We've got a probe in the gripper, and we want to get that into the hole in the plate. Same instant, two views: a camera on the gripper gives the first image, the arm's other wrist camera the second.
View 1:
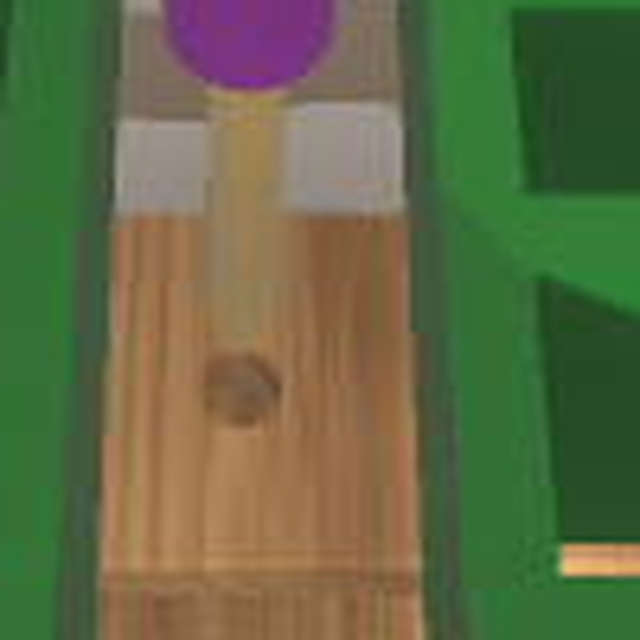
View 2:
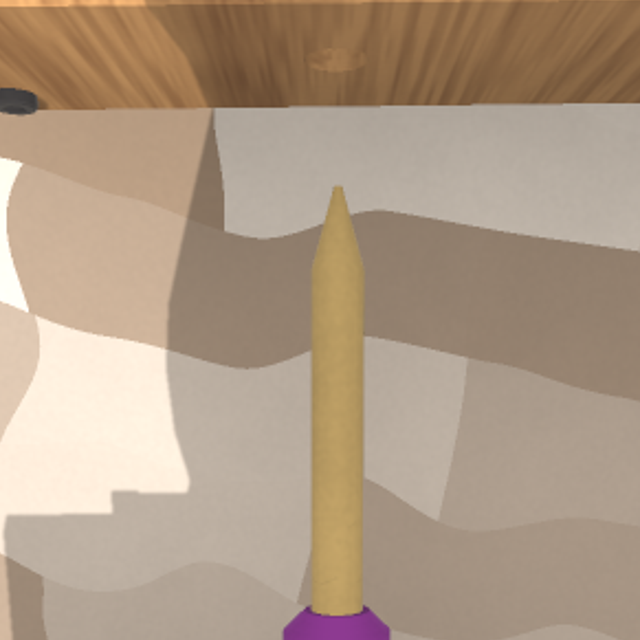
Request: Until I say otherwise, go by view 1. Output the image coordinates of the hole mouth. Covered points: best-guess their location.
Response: (240, 388)
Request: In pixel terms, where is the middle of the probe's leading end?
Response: (240, 349)
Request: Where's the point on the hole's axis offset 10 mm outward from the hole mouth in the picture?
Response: (239, 316)
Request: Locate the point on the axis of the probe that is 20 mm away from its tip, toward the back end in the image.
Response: (244, 194)
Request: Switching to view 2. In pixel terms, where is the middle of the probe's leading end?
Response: (338, 186)
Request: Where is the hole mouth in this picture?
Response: (336, 60)
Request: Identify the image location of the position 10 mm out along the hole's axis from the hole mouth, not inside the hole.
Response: (338, 179)
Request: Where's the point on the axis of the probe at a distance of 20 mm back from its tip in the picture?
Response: (337, 417)
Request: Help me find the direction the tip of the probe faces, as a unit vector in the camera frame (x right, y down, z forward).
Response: [0.00, -0.99, -0.16]
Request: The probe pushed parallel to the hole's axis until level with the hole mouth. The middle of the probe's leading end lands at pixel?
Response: (336, 47)
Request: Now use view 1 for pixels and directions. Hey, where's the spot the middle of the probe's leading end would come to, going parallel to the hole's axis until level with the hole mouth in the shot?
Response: (241, 429)
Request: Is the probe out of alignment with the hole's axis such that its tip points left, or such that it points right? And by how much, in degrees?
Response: 1.0° left
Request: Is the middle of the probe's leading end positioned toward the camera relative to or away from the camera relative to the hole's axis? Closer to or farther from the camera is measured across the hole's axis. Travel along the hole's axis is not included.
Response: toward
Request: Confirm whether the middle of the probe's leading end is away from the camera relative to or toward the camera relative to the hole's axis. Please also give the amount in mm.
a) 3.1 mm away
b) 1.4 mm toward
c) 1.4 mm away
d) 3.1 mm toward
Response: d
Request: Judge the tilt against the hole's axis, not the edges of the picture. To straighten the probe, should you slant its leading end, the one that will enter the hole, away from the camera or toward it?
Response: toward
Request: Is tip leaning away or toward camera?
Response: away
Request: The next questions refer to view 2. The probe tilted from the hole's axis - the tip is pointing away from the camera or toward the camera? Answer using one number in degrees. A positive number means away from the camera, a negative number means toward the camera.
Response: 1.6
